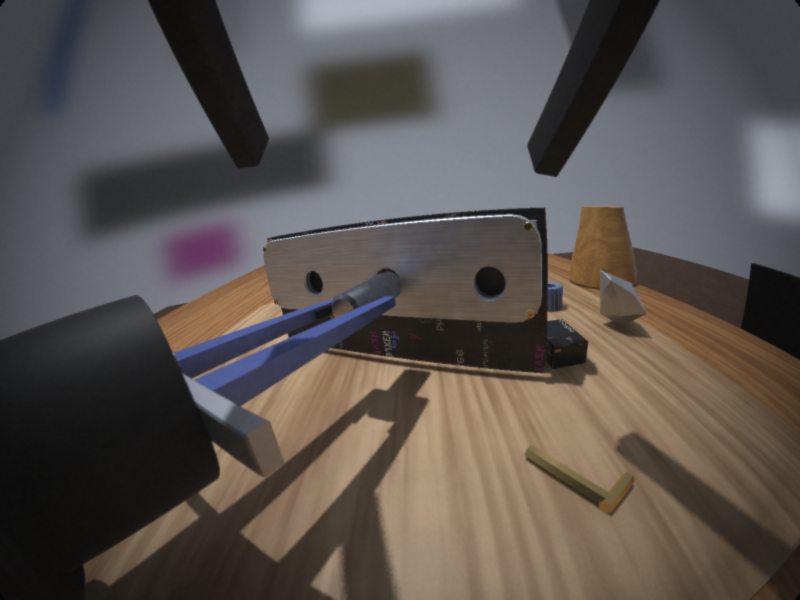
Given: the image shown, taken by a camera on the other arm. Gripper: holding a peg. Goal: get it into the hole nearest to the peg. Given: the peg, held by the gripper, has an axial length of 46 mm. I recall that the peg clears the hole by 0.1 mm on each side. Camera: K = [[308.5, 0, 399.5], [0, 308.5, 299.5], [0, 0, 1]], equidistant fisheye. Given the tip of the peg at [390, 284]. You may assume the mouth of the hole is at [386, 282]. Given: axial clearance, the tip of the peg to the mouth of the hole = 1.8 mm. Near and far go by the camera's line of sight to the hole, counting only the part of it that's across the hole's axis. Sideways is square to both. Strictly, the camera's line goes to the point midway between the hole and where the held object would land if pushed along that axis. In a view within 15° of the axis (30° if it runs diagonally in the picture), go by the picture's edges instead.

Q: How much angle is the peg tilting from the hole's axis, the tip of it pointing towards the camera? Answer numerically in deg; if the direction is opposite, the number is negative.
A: -2
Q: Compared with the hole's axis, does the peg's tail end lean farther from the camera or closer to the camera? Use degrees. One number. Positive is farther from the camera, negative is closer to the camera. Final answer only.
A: -2
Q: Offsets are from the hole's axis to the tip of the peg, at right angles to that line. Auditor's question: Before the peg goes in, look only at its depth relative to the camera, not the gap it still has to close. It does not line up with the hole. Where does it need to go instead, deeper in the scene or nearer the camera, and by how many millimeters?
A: Deeper in the scene, 2.9 mm
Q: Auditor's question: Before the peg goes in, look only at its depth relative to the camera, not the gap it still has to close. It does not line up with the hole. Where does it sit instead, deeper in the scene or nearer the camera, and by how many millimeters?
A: Nearer the camera, 2.9 mm
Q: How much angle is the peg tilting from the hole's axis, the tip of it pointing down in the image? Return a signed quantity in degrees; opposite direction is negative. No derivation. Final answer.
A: -1
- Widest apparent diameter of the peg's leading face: 22 px
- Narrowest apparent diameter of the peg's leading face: 19 px
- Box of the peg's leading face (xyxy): [380, 273, 400, 295]
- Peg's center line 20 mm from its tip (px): [372, 295]
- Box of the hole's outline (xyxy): [374, 268, 398, 296]
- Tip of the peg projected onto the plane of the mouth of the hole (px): [391, 283]
